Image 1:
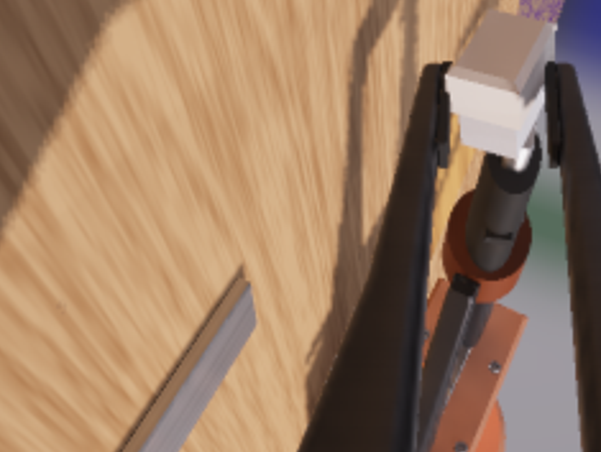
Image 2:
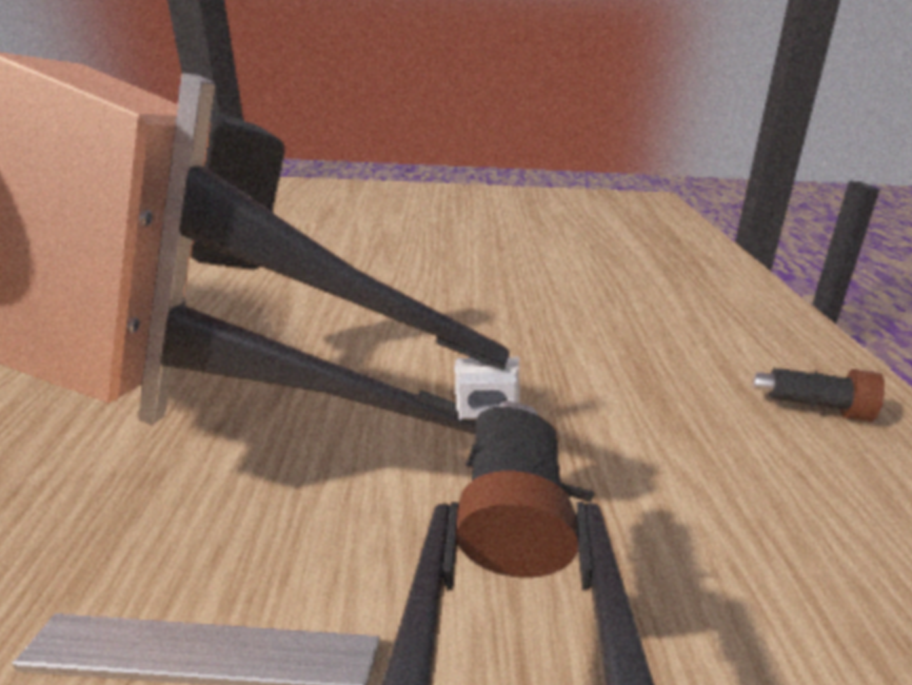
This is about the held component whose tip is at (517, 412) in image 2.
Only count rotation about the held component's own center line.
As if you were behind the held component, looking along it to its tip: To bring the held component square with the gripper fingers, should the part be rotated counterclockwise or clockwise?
counterclockwise

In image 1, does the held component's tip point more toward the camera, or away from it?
toward
